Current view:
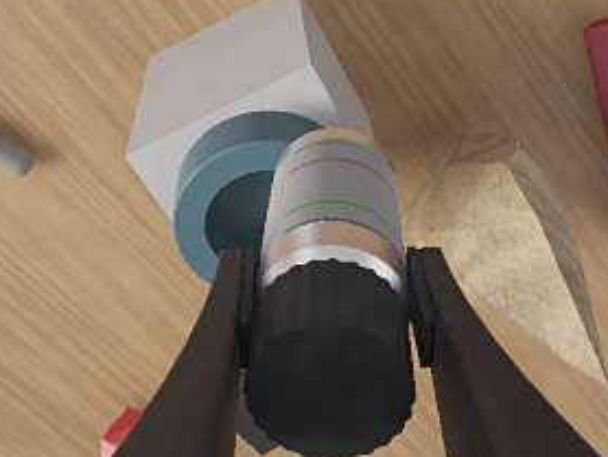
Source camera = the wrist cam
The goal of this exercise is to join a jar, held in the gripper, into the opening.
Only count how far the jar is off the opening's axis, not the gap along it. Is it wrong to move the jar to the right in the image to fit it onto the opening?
Yes

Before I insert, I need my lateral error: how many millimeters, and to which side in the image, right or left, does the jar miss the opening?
12.5 mm, right

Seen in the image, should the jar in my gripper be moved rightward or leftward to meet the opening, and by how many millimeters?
Leftward, 12.5 mm

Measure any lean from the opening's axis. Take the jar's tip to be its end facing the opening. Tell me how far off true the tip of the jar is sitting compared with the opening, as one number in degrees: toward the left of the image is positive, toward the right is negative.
-7°

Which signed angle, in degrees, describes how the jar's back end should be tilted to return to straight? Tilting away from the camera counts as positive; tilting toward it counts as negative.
+4°

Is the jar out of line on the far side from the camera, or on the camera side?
On the camera side, 10.4 mm.

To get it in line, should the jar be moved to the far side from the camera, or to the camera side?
To the far side from the camera, 10.4 mm.
